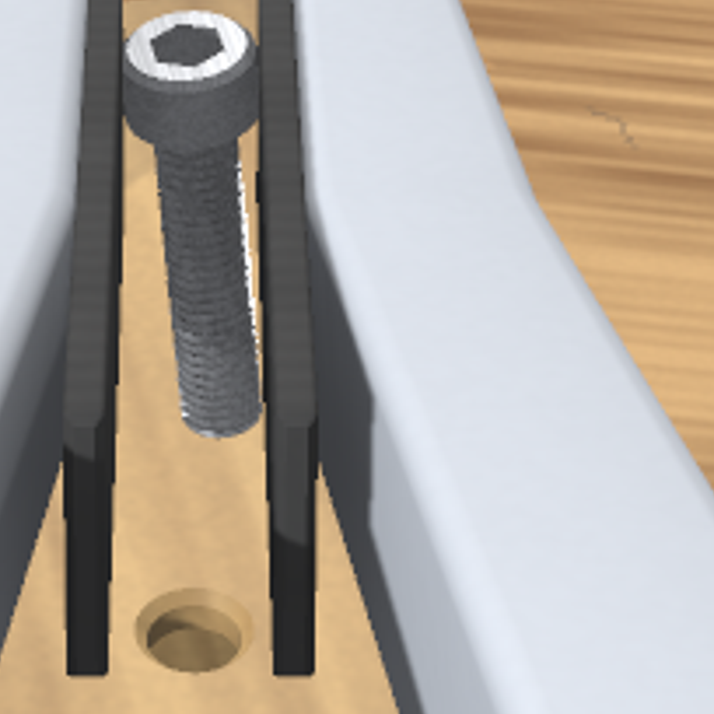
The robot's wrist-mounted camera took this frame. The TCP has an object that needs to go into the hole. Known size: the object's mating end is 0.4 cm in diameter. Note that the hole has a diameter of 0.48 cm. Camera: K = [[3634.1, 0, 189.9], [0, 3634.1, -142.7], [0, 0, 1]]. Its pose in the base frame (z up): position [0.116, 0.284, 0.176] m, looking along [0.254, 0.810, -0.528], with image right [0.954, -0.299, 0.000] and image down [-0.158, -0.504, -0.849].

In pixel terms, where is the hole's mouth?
(194, 629)

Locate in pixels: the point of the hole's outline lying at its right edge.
(241, 630)

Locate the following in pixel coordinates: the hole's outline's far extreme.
(194, 596)

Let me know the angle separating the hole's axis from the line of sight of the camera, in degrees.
46

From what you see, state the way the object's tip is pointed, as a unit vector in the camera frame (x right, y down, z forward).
[0.08, 0.85, 0.52]

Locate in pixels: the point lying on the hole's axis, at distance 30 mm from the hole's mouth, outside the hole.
(194, 143)

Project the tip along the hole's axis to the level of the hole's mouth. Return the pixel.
(220, 628)

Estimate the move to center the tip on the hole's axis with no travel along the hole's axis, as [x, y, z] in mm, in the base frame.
[-1.3, 0.3, 0.0]

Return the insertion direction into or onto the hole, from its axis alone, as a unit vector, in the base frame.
[0.00, 0.00, -1.00]

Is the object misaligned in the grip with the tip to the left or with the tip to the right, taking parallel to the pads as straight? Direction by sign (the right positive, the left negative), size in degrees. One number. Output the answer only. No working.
+4

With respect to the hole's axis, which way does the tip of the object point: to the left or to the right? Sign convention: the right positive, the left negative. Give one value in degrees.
+4

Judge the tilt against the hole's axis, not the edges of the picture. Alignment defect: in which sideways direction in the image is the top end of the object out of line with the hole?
Left

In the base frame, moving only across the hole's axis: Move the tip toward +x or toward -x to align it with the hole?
-x

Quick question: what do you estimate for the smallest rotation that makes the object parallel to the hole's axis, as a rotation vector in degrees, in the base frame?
[1, 4, 0]

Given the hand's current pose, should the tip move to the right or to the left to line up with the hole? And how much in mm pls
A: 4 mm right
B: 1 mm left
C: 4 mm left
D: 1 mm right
B

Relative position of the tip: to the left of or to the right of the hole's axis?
Right
